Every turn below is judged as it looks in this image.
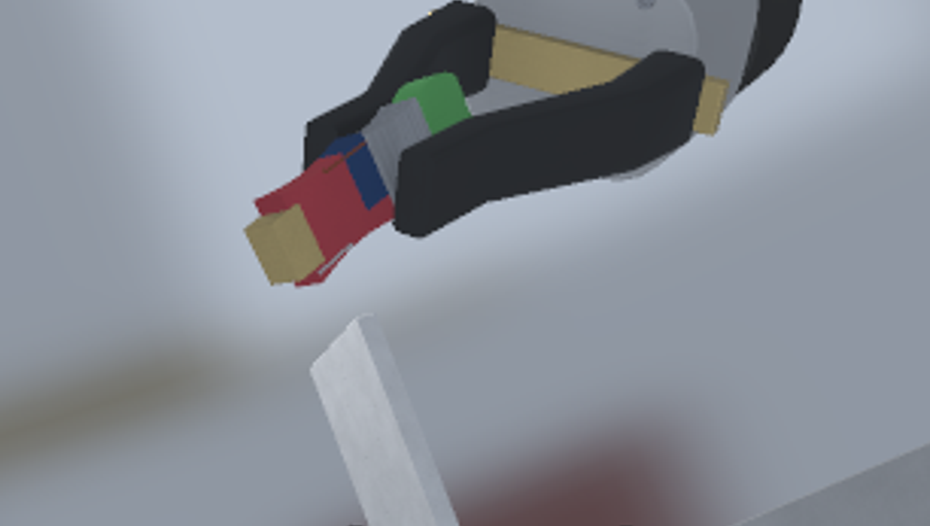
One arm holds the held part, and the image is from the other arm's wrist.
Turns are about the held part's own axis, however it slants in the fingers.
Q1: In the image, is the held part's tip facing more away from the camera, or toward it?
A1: Toward
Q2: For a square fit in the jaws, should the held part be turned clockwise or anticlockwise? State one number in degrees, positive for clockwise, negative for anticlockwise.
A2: 28
